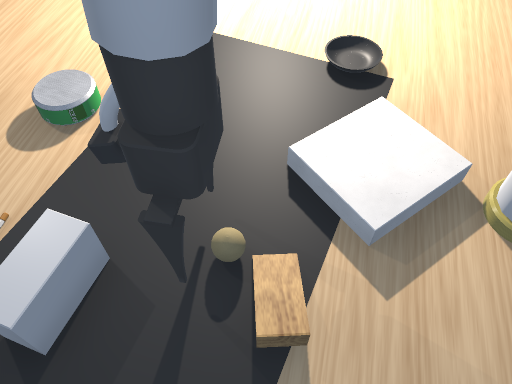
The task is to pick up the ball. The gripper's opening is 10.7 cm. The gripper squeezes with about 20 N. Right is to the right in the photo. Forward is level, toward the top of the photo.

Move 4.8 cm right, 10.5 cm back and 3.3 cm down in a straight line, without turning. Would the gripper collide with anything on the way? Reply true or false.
true
